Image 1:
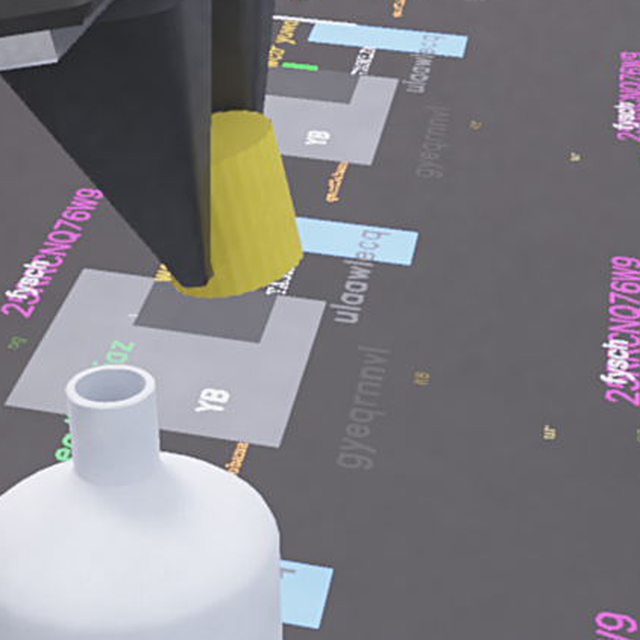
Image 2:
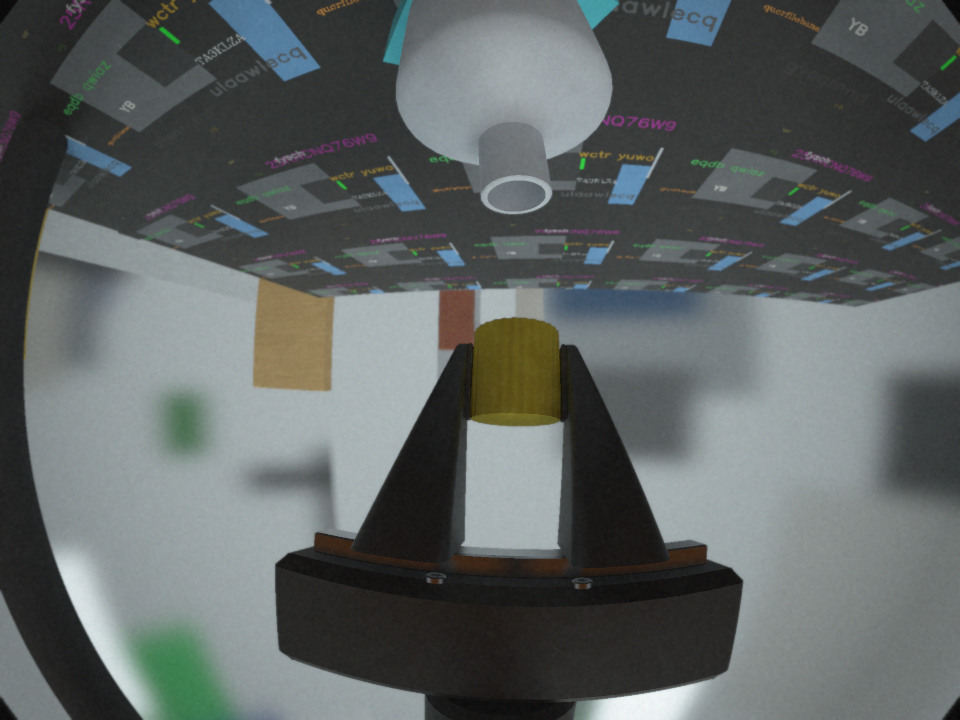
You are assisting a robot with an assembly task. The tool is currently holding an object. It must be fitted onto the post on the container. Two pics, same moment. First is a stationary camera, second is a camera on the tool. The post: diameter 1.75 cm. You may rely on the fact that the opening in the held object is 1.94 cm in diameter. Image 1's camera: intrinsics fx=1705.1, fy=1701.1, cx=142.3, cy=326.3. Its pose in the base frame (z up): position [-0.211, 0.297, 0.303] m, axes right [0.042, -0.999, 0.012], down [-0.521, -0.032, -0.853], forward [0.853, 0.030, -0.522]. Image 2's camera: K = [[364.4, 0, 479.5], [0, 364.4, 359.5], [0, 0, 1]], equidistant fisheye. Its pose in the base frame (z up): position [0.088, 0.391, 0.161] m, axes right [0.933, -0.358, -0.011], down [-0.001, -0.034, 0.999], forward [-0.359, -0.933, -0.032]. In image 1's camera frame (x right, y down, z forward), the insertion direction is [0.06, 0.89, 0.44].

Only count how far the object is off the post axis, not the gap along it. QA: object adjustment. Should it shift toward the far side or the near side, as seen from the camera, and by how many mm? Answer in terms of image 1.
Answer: Far side, 11 mm
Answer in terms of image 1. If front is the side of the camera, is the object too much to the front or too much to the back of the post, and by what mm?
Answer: Too much to the front, 11 mm.
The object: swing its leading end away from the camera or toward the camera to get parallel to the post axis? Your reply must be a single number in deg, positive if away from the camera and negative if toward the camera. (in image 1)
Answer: -0.3
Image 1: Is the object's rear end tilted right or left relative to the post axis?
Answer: left
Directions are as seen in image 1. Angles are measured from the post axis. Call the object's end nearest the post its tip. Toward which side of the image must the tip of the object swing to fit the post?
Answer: Left
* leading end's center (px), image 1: x=237, y=265
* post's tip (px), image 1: x=110, y=385
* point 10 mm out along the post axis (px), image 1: x=106, y=339
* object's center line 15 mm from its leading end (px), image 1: x=217, y=191
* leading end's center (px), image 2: x=516, y=334
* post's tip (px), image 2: x=516, y=197
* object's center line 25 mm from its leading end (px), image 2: x=515, y=420
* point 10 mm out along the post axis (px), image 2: x=520, y=232
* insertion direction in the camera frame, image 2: [-0.04, -0.99, 0.14]
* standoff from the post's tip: 29 mm
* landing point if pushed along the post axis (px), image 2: x=510, y=244
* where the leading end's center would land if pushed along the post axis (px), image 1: x=243, y=403
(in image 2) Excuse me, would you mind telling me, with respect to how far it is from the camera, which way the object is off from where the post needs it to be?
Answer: Too far from the camera
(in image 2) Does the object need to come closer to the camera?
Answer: Yes.
